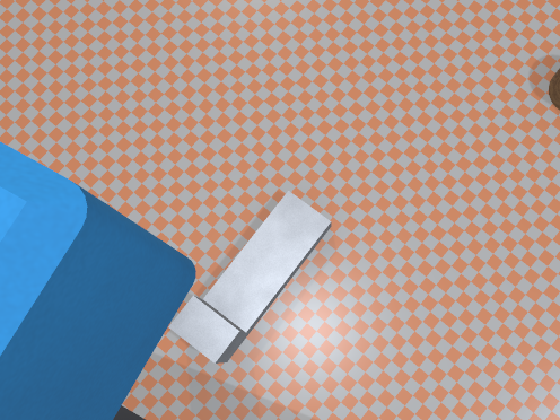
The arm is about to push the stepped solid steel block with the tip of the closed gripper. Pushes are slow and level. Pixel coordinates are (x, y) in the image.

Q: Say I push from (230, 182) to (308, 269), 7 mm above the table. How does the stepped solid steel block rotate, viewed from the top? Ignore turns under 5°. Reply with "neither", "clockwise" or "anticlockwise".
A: clockwise
